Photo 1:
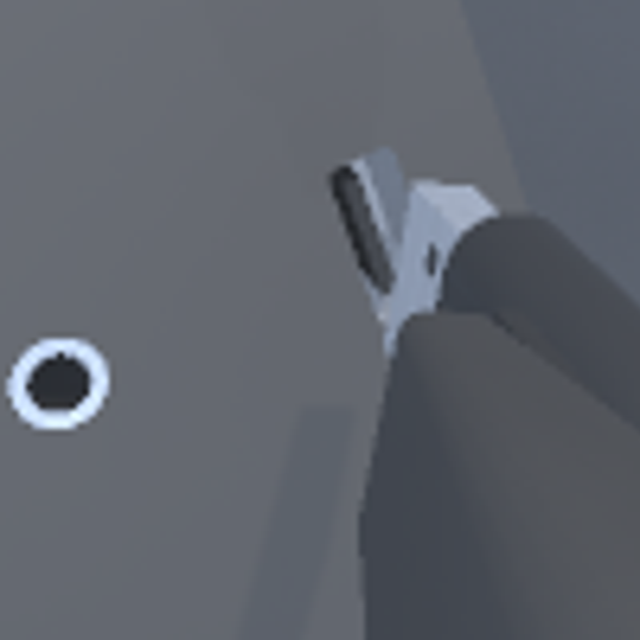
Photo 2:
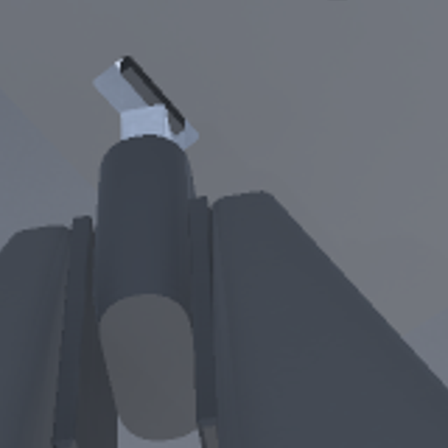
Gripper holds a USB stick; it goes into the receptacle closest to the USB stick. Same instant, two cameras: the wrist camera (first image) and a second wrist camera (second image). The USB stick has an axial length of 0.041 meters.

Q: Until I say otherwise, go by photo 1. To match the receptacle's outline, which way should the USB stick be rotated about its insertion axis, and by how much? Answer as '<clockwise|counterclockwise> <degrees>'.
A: counterclockwise 28.7

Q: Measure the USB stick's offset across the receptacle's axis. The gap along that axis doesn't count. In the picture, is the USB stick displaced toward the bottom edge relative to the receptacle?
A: No

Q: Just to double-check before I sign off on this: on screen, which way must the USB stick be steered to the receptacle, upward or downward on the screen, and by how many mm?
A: Downward, 1 mm

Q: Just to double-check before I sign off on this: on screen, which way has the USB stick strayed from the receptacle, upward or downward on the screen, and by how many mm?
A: Upward, 1 mm
